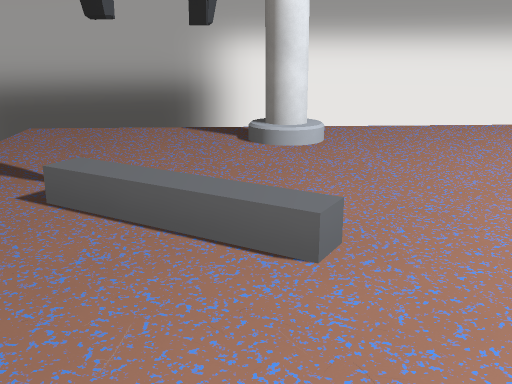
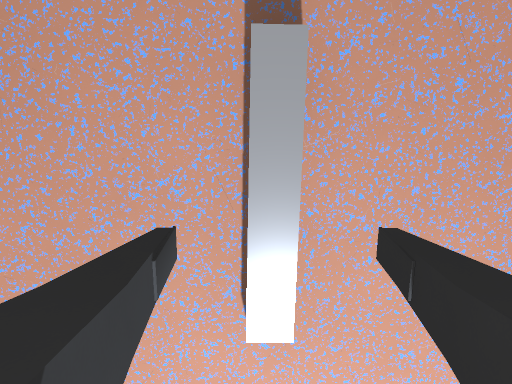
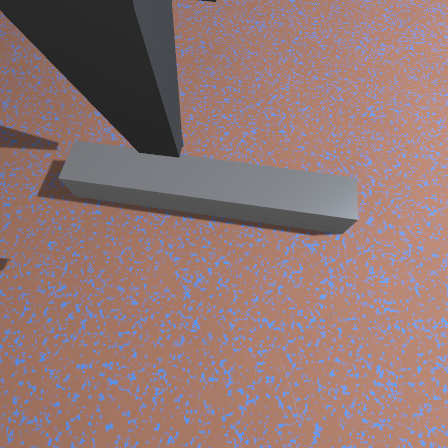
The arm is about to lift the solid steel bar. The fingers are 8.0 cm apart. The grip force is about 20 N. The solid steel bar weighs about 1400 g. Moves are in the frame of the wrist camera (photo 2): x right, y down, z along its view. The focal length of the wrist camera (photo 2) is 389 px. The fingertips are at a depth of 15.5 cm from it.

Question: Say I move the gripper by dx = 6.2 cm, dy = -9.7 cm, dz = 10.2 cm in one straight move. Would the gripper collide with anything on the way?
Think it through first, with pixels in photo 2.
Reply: Path of the gripper's tip: (277, 242) to (362, 75)
Height above the table: 11.9 cm to -0.2 cm
After 11.8 cm, a finger hits the solid steel bar at (281, 112).
Answer: Yes

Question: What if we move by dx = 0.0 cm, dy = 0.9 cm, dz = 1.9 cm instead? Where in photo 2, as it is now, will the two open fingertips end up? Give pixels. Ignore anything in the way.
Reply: (185, 256) and (363, 257)

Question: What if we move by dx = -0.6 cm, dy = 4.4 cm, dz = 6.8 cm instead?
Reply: (190, 304) and (330, 304)
